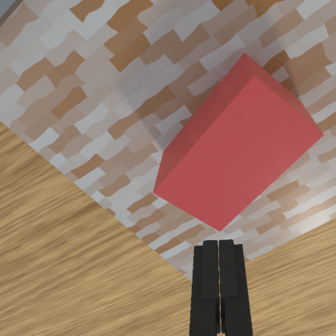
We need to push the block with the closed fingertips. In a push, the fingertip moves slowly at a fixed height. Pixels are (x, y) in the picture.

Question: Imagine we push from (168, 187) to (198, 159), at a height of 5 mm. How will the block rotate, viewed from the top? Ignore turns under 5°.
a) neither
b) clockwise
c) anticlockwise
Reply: a
